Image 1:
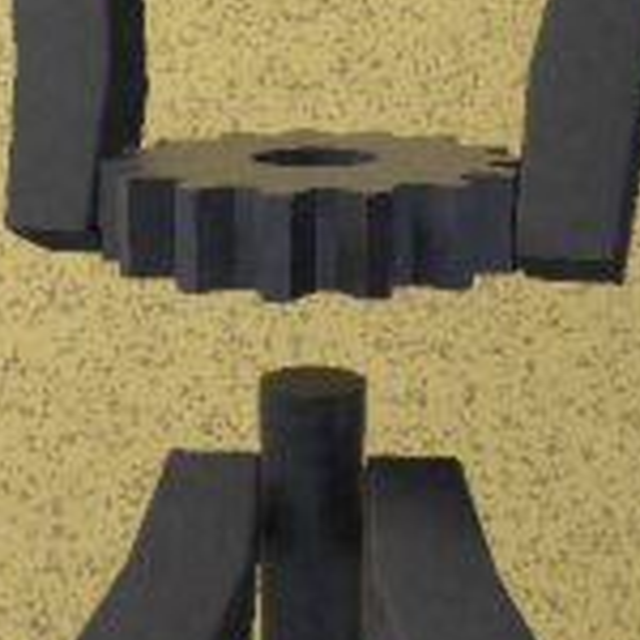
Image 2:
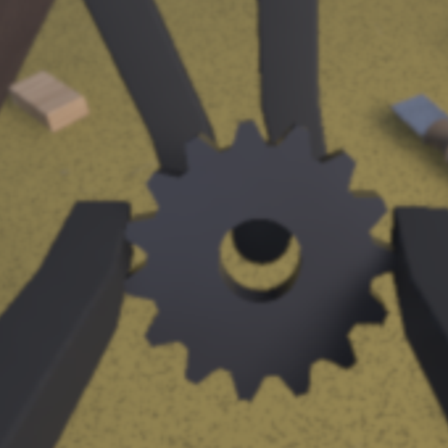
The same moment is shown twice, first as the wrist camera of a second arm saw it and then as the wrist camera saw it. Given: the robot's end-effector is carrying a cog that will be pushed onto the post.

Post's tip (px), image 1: (312, 380)
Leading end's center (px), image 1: (314, 251)
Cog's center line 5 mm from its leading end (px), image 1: (314, 202)
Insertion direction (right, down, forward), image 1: [0.00, 0.99, 0.14]
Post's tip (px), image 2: (261, 234)
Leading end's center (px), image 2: (259, 248)
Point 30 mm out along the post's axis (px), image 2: (261, 269)
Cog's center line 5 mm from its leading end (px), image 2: (259, 254)
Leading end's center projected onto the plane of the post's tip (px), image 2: (260, 234)
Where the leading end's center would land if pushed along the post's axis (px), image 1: (314, 380)
